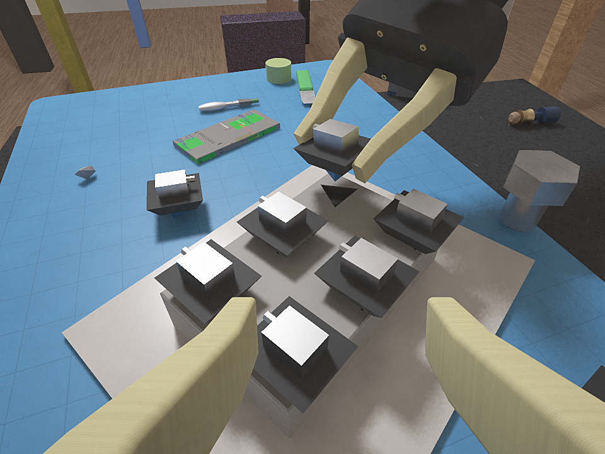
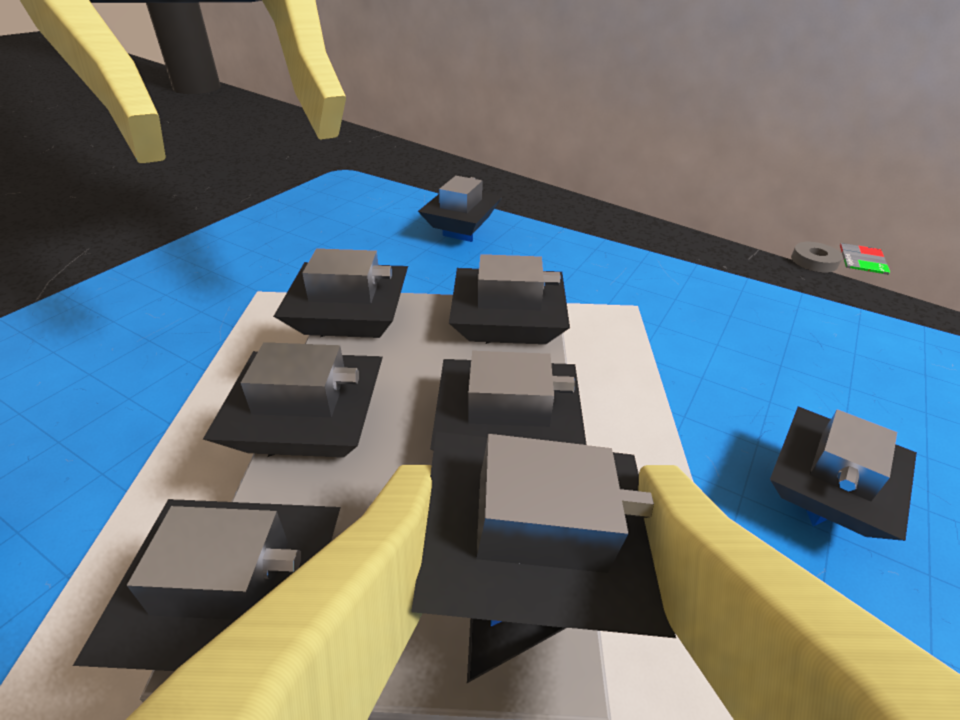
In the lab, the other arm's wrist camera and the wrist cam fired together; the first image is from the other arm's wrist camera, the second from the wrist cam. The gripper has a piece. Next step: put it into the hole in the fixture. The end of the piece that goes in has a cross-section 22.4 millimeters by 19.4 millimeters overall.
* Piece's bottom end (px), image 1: [336, 172]
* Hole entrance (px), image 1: [337, 193]
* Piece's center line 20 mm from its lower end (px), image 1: [336, 148]
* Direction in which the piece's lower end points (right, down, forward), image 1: [0.08, 0.77, 0.63]
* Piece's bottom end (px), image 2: [520, 580]
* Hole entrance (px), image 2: [505, 618]
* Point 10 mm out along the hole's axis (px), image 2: [507, 598]
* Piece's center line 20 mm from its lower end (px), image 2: [537, 528]
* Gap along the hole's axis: 18.1 mm
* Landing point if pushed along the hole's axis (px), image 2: [515, 619]
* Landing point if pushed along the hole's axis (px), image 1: [335, 192]
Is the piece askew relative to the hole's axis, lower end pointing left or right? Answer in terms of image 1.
Right
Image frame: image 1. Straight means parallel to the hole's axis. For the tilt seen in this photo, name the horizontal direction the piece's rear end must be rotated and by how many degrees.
Right, 5.2°
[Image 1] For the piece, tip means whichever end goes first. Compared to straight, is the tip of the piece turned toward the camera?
Yes
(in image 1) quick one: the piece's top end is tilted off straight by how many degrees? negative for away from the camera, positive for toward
-3.3°
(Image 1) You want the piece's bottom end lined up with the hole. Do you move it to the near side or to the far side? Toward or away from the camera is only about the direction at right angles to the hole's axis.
Near side
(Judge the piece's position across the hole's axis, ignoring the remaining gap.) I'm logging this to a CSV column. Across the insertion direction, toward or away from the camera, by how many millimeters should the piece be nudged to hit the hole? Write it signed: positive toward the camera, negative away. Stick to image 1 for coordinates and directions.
1.4
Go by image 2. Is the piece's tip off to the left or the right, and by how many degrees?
The left, 6.1°
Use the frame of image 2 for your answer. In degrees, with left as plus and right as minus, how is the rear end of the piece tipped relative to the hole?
-6.1°
